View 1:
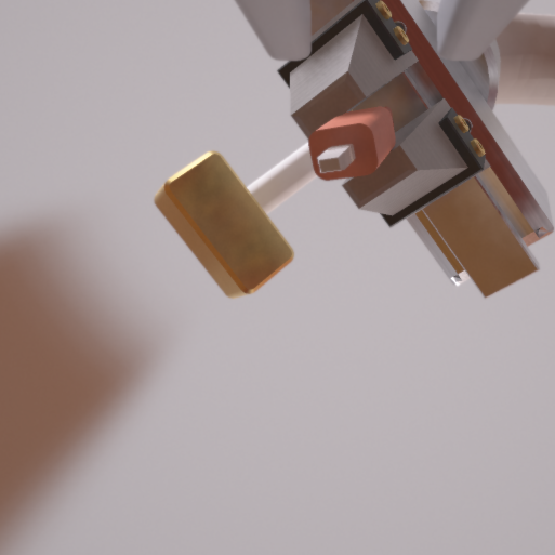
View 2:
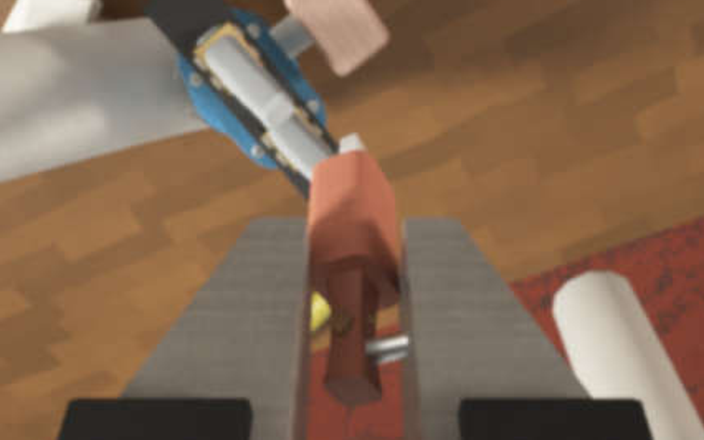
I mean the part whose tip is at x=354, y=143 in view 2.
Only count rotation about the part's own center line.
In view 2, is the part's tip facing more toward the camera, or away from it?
away

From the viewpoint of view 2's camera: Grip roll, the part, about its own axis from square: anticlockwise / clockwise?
anticlockwise

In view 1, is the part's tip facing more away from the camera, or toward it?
toward

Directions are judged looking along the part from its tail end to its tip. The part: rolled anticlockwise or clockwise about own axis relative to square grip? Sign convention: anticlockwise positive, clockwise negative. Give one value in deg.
25.6

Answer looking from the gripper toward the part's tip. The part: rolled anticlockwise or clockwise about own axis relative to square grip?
anticlockwise
